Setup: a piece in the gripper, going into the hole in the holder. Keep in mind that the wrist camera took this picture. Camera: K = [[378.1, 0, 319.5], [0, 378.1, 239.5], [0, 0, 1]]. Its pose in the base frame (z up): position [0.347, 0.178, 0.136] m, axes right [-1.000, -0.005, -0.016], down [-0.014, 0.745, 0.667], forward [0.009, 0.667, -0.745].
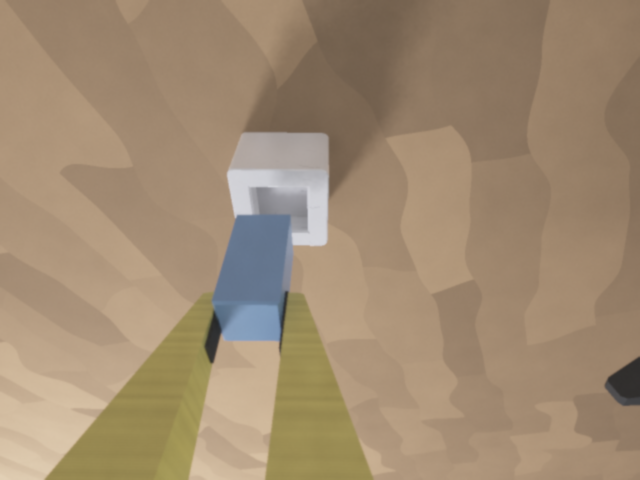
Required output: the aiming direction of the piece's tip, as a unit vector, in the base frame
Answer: [0.00, 0.00, -1.00]
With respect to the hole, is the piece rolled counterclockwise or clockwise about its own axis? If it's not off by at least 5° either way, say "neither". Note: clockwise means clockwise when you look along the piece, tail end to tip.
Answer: neither
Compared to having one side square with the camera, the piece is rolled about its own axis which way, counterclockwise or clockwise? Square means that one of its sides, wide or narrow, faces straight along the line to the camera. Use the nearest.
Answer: counterclockwise
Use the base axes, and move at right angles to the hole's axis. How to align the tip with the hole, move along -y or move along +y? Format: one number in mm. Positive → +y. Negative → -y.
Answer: -0.2
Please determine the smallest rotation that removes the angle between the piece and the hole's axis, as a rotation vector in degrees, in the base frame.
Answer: [0, 0, 0]
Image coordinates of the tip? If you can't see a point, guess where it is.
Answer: (266, 233)
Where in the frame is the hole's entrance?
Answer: (280, 210)
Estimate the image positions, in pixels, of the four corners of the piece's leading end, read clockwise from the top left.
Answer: (239, 214), (288, 214), (291, 250), (246, 250)
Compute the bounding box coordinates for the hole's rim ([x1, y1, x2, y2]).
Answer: [250, 187, 308, 231]
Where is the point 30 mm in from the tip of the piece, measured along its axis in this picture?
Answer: (253, 303)
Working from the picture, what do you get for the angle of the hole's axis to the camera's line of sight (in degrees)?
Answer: 38°
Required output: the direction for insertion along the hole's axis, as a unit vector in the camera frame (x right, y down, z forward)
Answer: [0.02, -0.67, 0.75]
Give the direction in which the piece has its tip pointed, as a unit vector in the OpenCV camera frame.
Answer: [0.02, -0.67, 0.75]
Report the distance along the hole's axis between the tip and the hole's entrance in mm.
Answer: 12.4 mm
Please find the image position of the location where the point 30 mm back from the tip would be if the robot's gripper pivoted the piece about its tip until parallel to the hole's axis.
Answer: (253, 303)
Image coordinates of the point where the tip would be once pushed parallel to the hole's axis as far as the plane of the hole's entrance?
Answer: (270, 211)
